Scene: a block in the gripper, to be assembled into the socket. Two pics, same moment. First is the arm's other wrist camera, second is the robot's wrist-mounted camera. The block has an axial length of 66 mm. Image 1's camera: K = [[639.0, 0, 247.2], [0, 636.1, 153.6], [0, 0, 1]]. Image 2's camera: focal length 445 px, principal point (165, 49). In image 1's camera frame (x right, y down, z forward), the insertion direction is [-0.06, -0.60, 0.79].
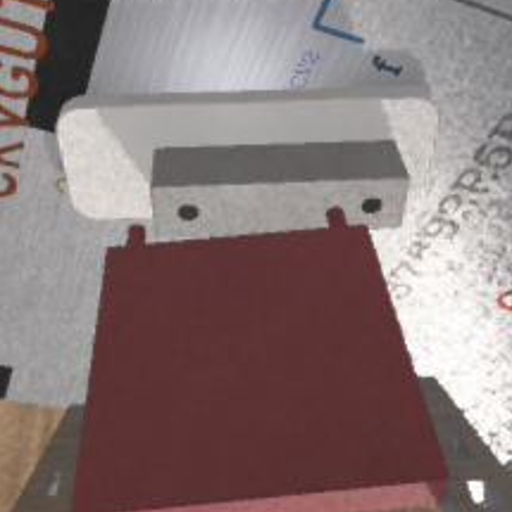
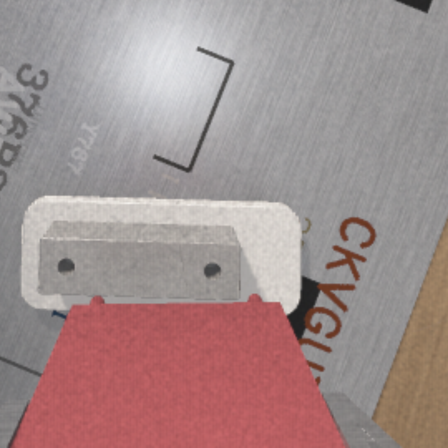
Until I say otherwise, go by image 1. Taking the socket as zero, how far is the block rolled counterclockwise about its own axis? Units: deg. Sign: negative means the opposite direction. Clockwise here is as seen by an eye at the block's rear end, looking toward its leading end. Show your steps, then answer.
Across its leading end, its midline runs from (128, 229) to (342, 210)
Matched to the socket, that would run from (127, 225) to (342, 214)
So it's rolled about 3° counterclockwise
So: 3
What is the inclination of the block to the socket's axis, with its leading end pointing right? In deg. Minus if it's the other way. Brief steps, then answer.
Leading end at (236, 220)
50 mm back along its center line: (254, 415)
If it were straight, that would be at (249, 415)
The difference has a component of 4.5 px right
At about 5.72 px/mm, that's 4.5 / 5.72 = 0.8 mm
Its rear end leans asin(0.8 / 50) = 1° that way, so its leading end points left
So: -1
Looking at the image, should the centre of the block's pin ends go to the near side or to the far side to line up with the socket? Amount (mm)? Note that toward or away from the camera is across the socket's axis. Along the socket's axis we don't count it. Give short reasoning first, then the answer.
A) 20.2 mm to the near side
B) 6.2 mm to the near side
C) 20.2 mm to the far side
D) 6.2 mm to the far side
Image 1: leading end at (236, 220), socket at (280, 209)
Image 2: leading end at (176, 301), socket at (139, 269)
Let g be the gap along the axis, d the offset away from image 1's camera, and s the offset to the right in image 1
s ≈ -11.2 mm
In image 1 it looks 1.1 mm out along the axis: 0.68 g + 0.73 d + 0.04 s = 1.1
In image 2 it looks 7.1 mm out along the axis: 0.41 g - 0.89 d + 0.19 s = 7.1
Solving: g = 9.0 mm, d = -6.2 mm
So: D
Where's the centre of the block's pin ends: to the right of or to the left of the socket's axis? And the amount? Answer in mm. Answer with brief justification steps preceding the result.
Leading end at (236, 220), socket at (280, 209)
Gap along the axis ≈ 8.9 mm
Pushed straight in, it lands at (234, 195)
Its miss has a component of 44.5 px left
Scale that way ≈ 3.98 px/mm
Offset = 44.5 / 3.98 = 11.2 mm
So: 11.2 mm left
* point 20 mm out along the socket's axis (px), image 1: (289, 267)
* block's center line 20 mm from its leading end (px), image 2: (176, 342)
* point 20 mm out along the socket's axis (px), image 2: (134, 302)
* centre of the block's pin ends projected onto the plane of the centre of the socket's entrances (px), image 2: (175, 286)
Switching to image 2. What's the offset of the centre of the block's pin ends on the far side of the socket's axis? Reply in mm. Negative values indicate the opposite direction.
4.8
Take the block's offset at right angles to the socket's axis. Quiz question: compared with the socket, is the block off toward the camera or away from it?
Away from it
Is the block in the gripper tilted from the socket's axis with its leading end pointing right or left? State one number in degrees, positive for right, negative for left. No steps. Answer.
1
